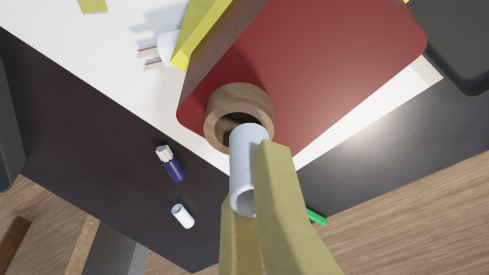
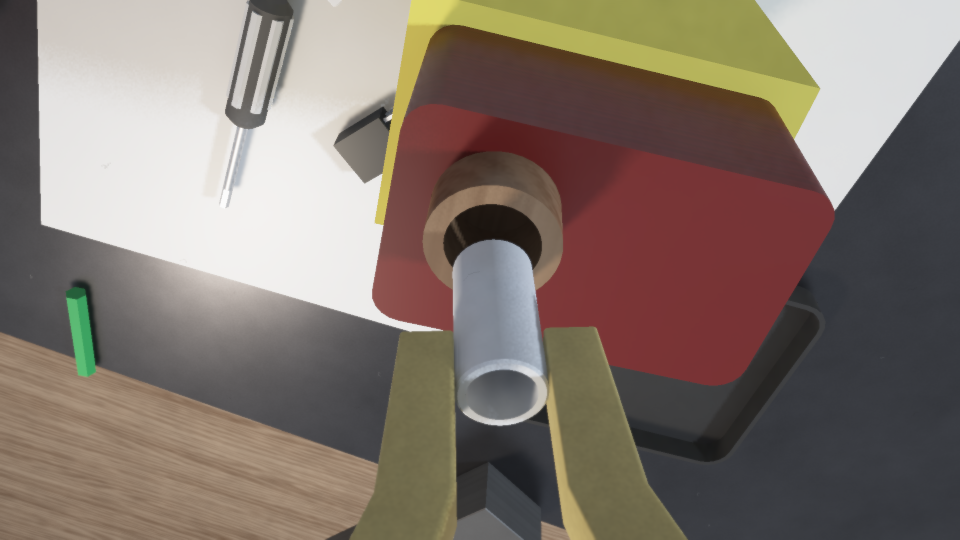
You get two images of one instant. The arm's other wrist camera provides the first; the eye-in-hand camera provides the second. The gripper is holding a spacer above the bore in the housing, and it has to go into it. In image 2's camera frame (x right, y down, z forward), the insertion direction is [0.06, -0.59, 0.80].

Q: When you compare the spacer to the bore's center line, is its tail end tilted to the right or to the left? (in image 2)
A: Right

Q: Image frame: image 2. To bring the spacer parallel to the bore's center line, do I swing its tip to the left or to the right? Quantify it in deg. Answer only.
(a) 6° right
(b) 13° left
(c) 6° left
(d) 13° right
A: a

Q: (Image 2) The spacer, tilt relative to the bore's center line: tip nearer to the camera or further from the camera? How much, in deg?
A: 1° nearer

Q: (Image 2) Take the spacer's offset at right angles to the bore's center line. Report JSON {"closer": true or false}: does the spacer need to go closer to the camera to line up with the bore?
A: {"closer": true}

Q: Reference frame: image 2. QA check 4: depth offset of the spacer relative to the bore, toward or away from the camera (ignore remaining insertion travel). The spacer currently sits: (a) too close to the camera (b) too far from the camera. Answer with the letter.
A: b
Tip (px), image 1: (249, 139)
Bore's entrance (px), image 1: (238, 131)
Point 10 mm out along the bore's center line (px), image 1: (237, 150)
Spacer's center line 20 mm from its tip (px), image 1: (252, 177)
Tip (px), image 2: (492, 271)
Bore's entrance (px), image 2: (492, 246)
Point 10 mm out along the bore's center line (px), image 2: (489, 279)
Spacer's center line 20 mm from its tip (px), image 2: (498, 347)
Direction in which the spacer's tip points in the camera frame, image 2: [-0.04, -0.61, 0.79]
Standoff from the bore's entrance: 2.2 mm
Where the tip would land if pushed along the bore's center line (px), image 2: (492, 265)
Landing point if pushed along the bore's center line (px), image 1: (249, 135)

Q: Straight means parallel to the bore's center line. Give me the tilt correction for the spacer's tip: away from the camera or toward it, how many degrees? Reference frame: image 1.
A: Toward the camera, 5°

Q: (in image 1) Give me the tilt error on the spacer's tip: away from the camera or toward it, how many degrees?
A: Away from the camera, 5°

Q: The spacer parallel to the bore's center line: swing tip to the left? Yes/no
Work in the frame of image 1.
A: No

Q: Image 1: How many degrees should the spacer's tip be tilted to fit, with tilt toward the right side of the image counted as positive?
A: 4°
